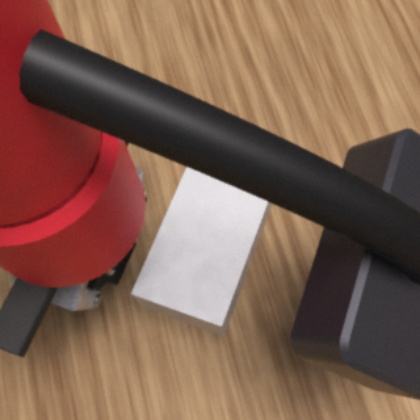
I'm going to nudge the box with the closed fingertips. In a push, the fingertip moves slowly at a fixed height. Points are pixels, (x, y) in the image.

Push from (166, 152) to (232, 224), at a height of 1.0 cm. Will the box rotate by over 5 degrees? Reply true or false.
true
